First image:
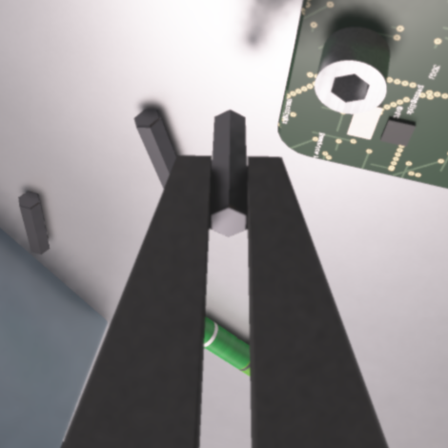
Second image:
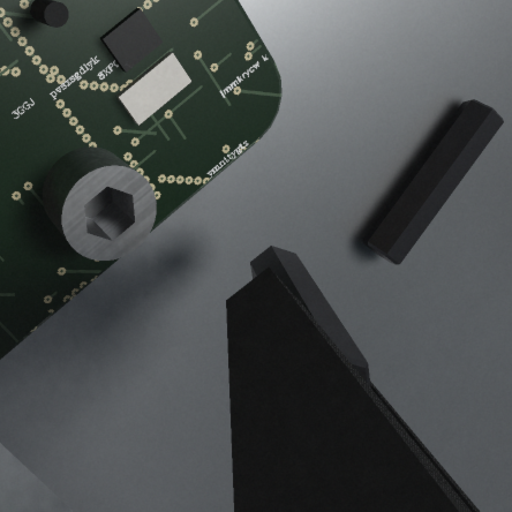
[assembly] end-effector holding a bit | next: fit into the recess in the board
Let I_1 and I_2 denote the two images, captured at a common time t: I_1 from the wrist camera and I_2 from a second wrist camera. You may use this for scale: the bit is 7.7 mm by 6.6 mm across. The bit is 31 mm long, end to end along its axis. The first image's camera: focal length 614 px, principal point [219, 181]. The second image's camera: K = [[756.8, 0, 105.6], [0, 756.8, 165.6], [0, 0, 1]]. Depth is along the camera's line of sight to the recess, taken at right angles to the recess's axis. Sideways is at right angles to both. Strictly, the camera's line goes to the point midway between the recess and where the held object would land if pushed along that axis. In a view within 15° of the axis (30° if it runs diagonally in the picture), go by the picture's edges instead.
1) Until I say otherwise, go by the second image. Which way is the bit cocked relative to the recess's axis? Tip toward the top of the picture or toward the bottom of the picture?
up
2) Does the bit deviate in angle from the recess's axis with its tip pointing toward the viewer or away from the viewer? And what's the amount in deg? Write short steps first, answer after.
Tip at [274, 268]
10 mm back along its center line: [291, 299]
If it were straight, that would be at [314, 298]
The difference has a component of 14.5 px toward the viewer
At about 5.9 px/mm, that's 14.5 / 5.9 = 2.5 mm
Its rear end leans asin(2.5 / 10) = 14° that way, so its tip points away from the viewer
Answer: away, 14°
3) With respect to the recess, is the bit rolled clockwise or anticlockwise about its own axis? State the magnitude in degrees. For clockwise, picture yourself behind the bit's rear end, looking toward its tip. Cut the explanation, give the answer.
anticlockwise, 5°
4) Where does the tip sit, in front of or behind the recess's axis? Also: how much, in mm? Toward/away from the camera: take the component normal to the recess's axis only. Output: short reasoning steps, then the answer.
The second image: tip at [274, 268], recess at [110, 213]
The first image: tip at [229, 123], recess at [349, 88]
Let g be the gap along the axis, d the offset away from the second image's camera, and s the offset downward in the second image
s ≈ -8.7 mm
In the second image it looks 22.3 mm out along the axis: 0.46 g + 0.88 d + 0.08 s = 22.3
In the first image it looks 10.5 mm out along the axis: 0.68 g + 0.07 d - 0.73 s = 10.5
Solving: g = 3.6 mm, d = 24.2 mm
Answer: behind, 24.2 mm
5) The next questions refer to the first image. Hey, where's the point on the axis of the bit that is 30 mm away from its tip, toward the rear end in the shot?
[228, 219]
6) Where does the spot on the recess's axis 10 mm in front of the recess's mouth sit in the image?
[343, 125]
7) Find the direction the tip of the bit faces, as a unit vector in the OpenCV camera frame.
[0.02, -0.62, 0.78]
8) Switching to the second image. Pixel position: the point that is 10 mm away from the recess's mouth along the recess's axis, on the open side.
[137, 240]
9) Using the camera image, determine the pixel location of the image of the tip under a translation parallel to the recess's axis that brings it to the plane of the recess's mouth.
[261, 259]
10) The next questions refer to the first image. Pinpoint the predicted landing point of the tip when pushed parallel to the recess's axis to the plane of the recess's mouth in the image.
[233, 111]
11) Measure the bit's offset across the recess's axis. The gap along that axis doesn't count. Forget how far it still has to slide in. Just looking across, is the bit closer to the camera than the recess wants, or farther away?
farther away
